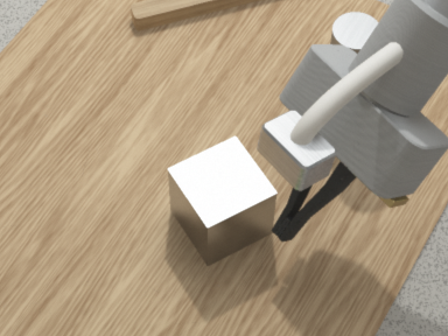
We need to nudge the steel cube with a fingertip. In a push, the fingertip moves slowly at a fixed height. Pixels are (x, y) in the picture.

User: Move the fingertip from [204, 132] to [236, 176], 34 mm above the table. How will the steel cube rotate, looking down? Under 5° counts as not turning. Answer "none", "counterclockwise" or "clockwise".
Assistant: clockwise
